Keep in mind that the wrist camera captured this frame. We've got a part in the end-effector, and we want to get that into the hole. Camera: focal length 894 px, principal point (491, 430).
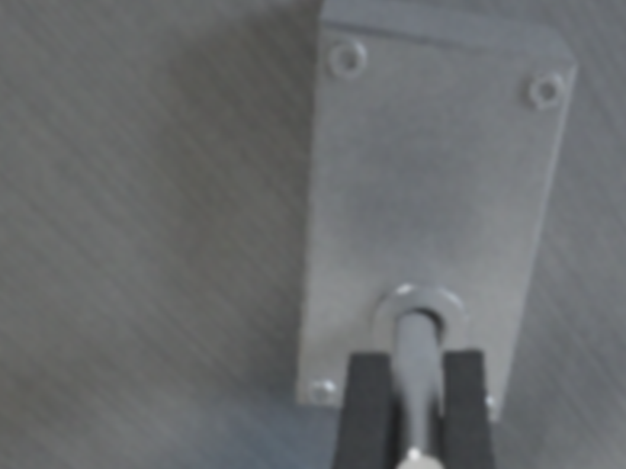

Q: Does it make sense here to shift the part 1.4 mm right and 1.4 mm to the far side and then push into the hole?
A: Yes. It's already straight, so go ahead.
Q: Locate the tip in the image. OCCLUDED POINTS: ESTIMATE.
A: (413, 330)
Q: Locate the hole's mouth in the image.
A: (420, 330)
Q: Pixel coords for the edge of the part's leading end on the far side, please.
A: (414, 346)
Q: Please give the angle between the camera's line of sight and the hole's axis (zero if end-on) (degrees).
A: 30.0°
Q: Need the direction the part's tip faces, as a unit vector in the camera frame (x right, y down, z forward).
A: [-0.09, -0.59, 0.80]
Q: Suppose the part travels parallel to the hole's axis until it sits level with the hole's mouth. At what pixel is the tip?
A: (413, 325)
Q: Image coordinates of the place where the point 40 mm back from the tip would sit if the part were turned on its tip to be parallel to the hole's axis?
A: (418, 441)
